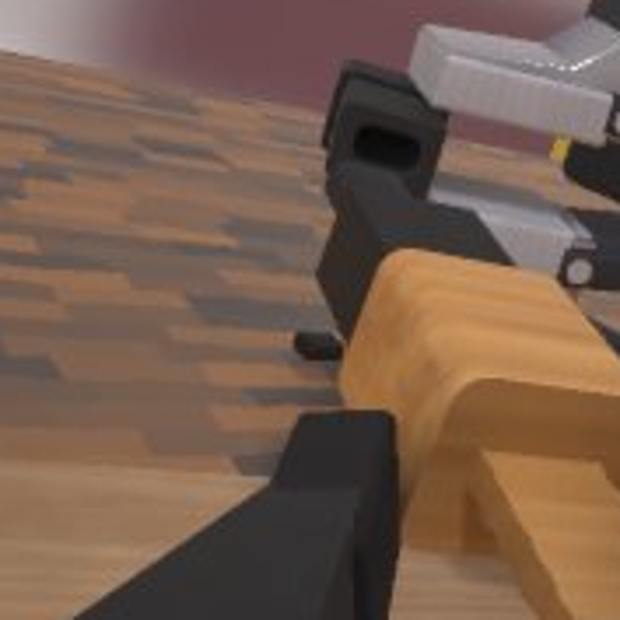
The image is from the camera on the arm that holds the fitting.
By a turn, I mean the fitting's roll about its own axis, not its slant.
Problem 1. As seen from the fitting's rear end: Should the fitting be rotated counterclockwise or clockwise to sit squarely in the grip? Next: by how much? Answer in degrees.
24 deg counterclockwise
